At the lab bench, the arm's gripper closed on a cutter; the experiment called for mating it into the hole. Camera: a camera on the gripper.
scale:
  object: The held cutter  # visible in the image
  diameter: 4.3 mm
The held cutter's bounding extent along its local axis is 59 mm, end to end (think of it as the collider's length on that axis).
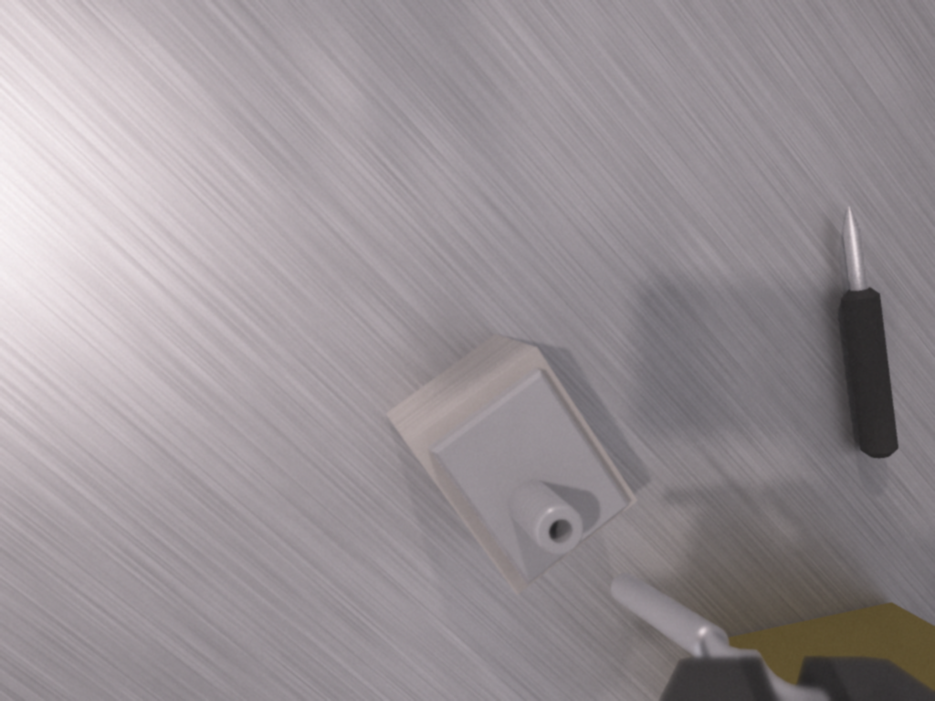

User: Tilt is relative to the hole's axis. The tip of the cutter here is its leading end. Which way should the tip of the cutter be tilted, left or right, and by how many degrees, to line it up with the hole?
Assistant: Left, 2 degrees
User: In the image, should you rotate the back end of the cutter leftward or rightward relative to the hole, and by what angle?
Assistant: Rightward, 2°
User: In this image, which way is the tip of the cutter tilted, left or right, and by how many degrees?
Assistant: Right, 2 degrees
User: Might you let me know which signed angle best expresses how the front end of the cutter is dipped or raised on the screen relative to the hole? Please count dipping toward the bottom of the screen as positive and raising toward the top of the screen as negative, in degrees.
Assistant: +9°
